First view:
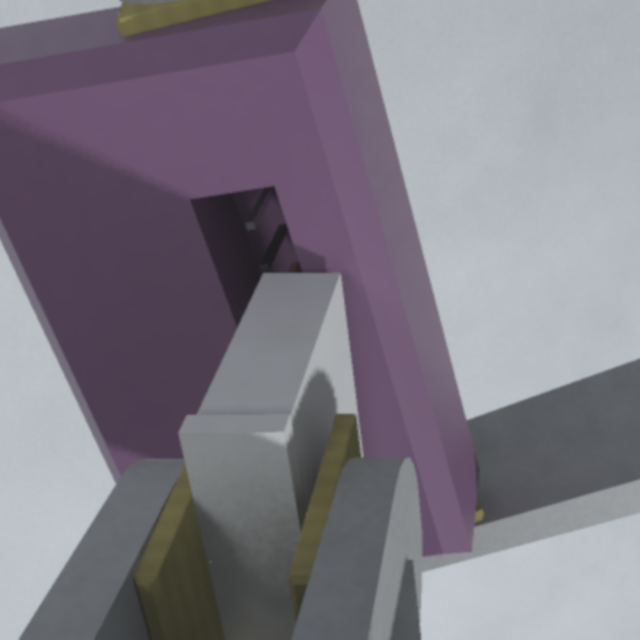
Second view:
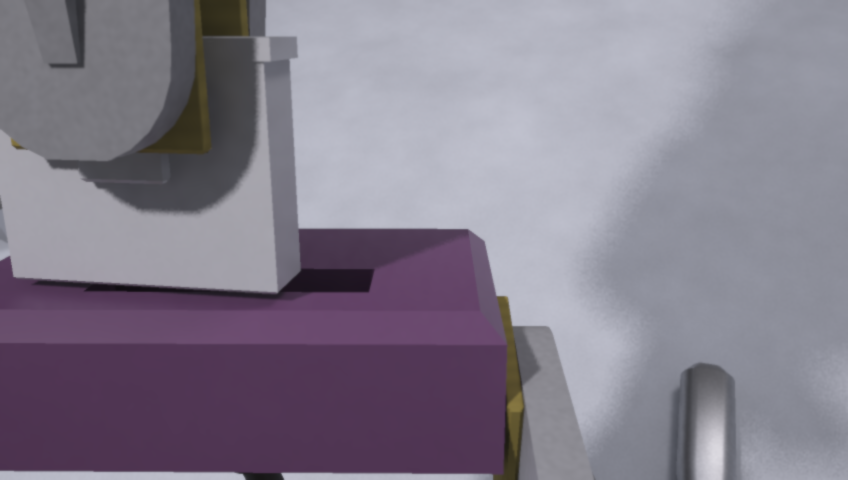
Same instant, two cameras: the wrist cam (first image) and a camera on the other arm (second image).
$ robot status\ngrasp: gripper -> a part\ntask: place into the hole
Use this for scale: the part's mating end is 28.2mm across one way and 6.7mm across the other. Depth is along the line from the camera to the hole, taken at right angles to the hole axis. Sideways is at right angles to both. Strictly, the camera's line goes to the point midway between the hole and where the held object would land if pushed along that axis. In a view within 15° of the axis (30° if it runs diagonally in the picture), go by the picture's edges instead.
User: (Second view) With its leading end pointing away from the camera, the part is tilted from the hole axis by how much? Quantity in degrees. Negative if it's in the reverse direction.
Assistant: 0
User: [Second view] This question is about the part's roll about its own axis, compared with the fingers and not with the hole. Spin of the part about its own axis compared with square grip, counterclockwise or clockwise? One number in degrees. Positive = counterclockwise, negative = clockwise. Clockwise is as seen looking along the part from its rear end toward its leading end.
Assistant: 0
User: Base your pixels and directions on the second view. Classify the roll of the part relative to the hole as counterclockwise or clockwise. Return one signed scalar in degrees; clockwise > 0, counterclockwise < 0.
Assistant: 9
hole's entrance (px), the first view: x=281, y=335
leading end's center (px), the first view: x=321, y=403
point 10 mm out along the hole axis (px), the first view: x=255, y=399
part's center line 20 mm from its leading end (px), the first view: x=273, y=555
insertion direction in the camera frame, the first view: [0.00, -0.50, 0.86]
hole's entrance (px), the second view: x=235, y=279
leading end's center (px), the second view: x=159, y=276
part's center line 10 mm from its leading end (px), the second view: x=148, y=181
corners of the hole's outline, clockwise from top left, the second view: x=82, y=291, x=113, y=268, x=374, y=268, x=369, y=292
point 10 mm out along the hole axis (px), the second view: x=227, y=186
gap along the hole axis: 1.0 mm
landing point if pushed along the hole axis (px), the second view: x=160, y=285
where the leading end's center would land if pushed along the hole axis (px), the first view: x=323, y=397
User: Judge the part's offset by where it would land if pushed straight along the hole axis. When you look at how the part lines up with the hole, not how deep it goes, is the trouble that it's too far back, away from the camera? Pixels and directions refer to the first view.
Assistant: Yes
